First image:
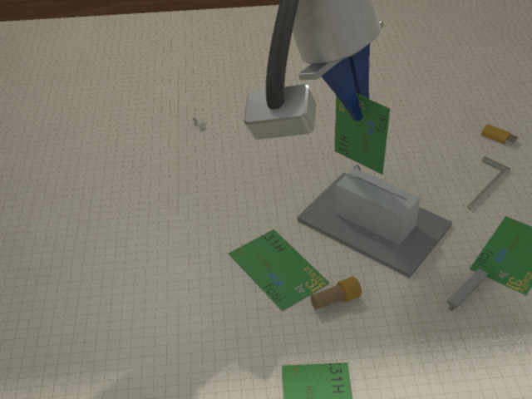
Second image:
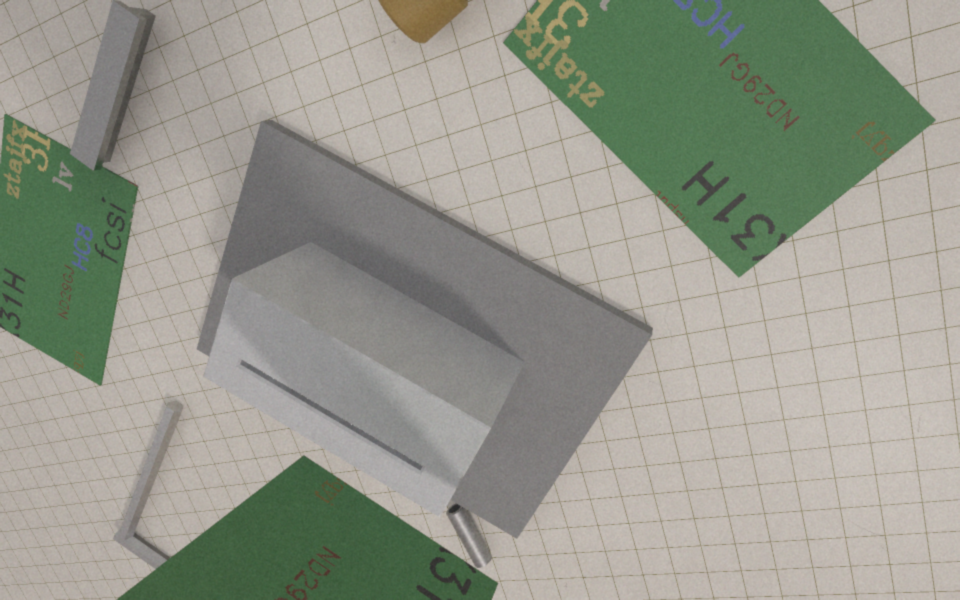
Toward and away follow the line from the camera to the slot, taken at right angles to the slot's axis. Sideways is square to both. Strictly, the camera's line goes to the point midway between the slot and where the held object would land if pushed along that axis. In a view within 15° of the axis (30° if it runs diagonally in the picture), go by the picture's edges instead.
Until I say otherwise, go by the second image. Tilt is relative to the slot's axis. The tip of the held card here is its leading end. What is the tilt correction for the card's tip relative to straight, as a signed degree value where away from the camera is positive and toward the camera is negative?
-8°
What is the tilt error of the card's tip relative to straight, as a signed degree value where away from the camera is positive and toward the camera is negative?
+8°
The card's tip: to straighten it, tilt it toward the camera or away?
Toward, by 8°.
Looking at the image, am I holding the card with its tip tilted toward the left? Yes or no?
No
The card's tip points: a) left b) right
b
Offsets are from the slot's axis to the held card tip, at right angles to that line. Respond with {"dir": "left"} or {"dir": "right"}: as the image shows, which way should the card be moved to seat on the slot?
{"dir": "left"}
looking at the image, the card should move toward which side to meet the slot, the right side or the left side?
the left side
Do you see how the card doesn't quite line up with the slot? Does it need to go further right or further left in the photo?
It needs to go further left.
